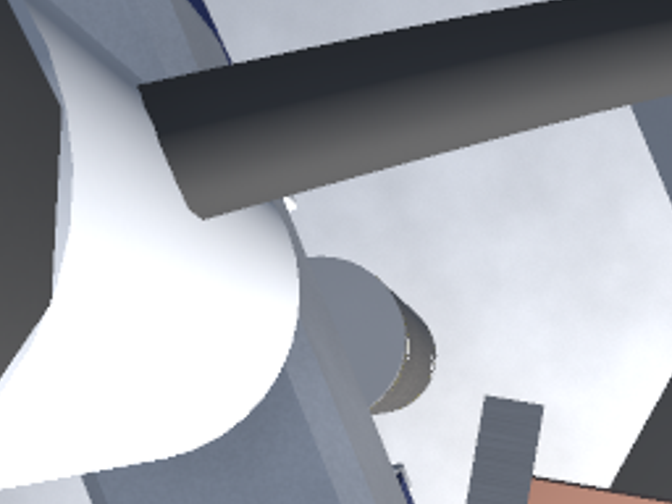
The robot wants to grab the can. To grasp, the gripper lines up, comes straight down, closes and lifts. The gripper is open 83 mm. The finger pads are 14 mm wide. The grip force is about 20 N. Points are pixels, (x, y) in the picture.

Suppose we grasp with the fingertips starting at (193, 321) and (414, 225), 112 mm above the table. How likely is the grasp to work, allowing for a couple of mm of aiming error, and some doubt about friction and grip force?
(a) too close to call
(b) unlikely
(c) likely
a
